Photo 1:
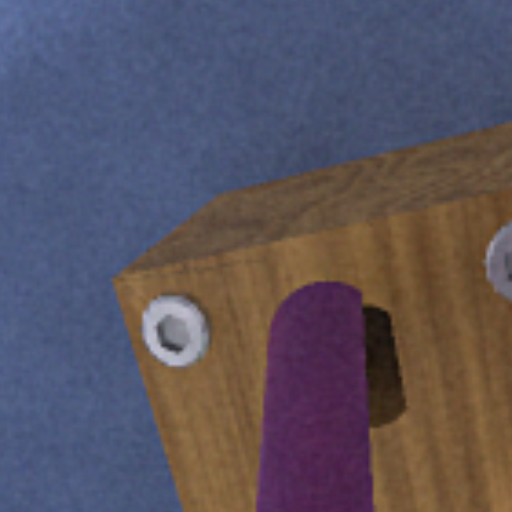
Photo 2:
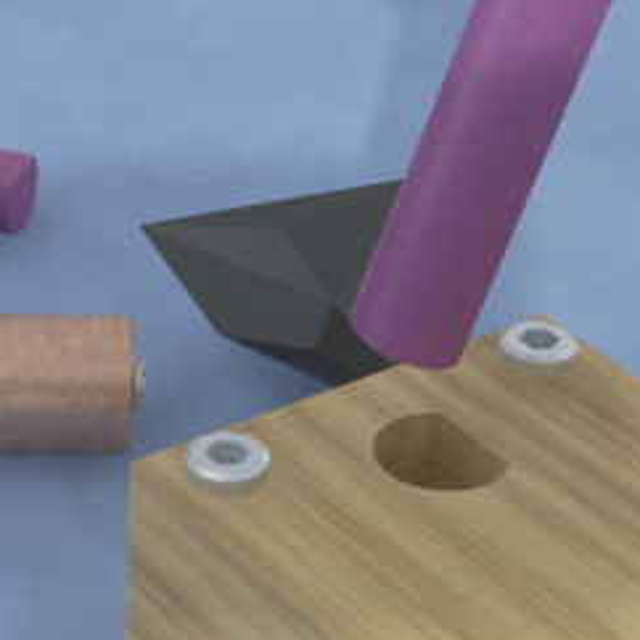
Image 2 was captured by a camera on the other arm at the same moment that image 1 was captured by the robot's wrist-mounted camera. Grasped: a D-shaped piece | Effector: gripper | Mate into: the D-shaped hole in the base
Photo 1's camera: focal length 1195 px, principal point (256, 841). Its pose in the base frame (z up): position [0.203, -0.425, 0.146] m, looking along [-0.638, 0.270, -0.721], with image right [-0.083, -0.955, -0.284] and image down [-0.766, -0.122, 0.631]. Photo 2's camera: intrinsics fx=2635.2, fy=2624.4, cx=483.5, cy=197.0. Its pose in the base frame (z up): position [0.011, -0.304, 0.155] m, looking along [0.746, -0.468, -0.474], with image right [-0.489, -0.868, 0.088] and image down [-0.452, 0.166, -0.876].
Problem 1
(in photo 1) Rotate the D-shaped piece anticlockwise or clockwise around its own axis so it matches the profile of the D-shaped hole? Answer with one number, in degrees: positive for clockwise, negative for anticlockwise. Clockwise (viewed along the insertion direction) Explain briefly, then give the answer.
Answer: Across its tip, its midline runs from (280, 341) to (372, 340)
Matched to the D-shaped hole, that would run from (282, 352) to (371, 328)
So it's rolled about 15° clockwise
=> -15
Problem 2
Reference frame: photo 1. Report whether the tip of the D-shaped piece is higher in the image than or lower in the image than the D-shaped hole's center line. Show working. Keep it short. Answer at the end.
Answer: Tip at (326, 340), D-shaped hole at (361, 368)
Gap along the axis ≈ 8.6 mm
Pushed straight in, it lands at (349, 309)
Its miss has a component of 57.3 px toward the top of the picture
Scale that way ≈ 11.1 px/mm
Offset = 57.3 / 11.1 = 5.2 mm
=> higher
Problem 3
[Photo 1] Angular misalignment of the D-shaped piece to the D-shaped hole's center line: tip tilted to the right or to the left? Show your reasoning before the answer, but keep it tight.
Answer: Tip at (326, 340)
20 mm back along its center line: (327, 456)
If it were straight, that would be at (261, 429)
The difference has a component of 64.5 px to the right
At about 13.06 px/mm, that's 64.5 / 13.06 = 4.9 mm
Its rear end leans asin(4.9 / 20) = 14° that way, so its tip points to the left
=> left
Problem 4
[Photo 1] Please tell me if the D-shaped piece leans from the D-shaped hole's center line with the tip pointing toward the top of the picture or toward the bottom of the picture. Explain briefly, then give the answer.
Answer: Tip at (326, 340)
20 mm back along its center line: (327, 456)
If it were straight, that would be at (261, 429)
The difference has a component of 23.1 px toward the bottom of the picture
At about 13.05 px/mm, that's 23.1 / 13.05 = 1.8 mm
Its rear end leans asin(1.8 / 20) = 5° that way, so its tip points toward the top of the picture
=> up
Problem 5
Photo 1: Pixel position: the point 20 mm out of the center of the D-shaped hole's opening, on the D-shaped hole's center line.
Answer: (308, 453)
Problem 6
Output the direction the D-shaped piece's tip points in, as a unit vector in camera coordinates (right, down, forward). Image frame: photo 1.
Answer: [0.04, -0.72, 0.69]
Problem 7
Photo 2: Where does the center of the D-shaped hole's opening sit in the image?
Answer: (441, 451)
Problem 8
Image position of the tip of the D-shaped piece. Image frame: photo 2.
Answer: (408, 333)
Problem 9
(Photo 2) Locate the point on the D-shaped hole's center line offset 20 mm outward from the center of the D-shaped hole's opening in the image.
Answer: (462, 240)
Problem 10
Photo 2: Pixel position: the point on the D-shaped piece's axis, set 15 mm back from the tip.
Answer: (470, 180)
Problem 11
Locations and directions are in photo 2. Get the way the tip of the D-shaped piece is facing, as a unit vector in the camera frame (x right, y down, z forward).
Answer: [-0.35, 0.84, 0.43]
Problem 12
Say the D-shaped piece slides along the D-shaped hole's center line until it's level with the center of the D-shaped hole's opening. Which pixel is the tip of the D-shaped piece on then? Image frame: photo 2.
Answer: (400, 420)
